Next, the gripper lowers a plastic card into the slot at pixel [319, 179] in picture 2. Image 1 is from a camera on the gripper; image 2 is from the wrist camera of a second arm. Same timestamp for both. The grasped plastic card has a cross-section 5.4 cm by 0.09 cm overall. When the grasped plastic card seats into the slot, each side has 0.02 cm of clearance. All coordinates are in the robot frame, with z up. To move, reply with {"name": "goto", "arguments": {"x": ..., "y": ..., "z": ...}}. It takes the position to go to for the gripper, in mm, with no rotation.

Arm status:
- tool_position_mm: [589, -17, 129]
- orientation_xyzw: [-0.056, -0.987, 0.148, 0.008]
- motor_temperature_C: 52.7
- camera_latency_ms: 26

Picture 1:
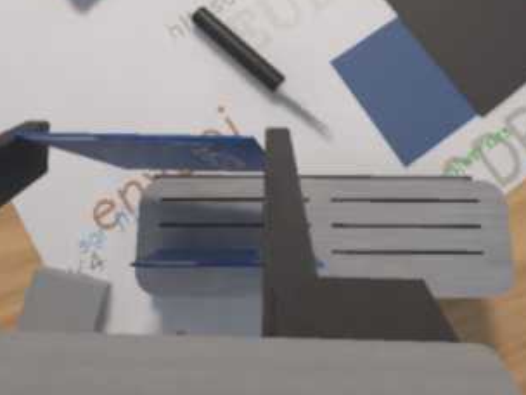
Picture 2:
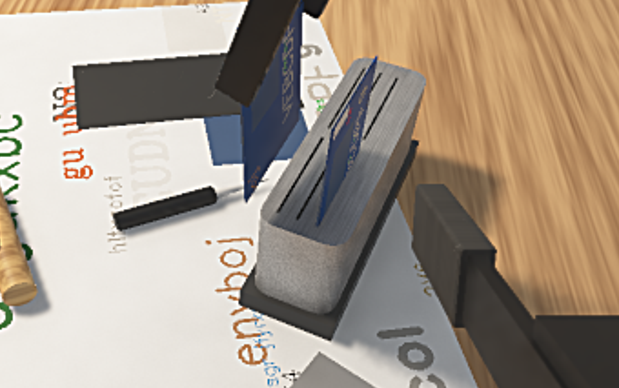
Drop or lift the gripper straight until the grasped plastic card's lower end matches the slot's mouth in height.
{"name": "goto", "arguments": {"x": 589, "y": -17, "z": 116}}
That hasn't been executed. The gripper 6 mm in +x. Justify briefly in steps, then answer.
Now at [589, -17, 129]
Move by [6, 0, 0]
x: 589 + 6 = 595
y: -17 + 0 = -17
z: 129 + 0 = 129
=> {"name": "goto", "arguments": {"x": 595, "y": -17, "z": 129}}
